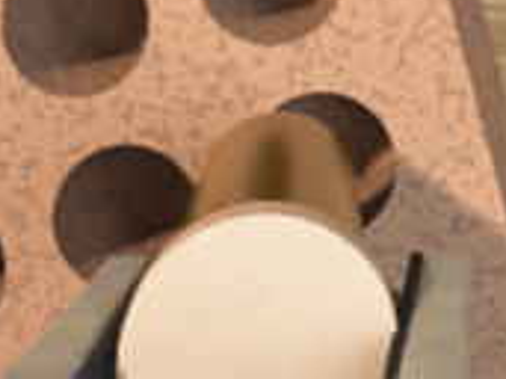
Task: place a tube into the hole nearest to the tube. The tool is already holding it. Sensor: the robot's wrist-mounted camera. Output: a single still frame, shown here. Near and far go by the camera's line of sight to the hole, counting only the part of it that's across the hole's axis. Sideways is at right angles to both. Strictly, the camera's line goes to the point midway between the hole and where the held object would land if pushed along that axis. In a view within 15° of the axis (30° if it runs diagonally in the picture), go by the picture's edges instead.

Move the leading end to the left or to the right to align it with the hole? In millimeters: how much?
Right, 4.4 mm
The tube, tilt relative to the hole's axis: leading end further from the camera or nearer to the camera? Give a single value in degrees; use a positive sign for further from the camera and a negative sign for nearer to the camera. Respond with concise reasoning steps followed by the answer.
If it were straight, the tube would be seen about 21° from end-on
It's seen about 13° from end-on
Its rear end leans 21 - 13 = 8° nearer to the camera, so its leading end points further from the camera
=> 8
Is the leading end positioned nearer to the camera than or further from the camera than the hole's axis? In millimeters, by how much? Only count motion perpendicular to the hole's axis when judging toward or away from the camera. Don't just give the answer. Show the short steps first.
Leading end at (277, 190), hole at (322, 166)
Gap along the axis ≈ 20.9 mm
Pushed straight in, it lands at (301, 146)
Its miss has a component of 8.3 px nearer to the camera
Scale that way ≈ 6.31 px/mm
Offset = 8.3 / 6.31 = 1.3 mm
=> Nearer, 1.3 mm
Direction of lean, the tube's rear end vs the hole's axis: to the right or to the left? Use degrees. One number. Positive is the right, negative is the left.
5
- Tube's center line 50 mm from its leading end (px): (266, 293)
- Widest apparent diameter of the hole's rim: 150 px
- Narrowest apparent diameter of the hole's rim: 148 px
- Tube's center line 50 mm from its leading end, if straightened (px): (196, 339)
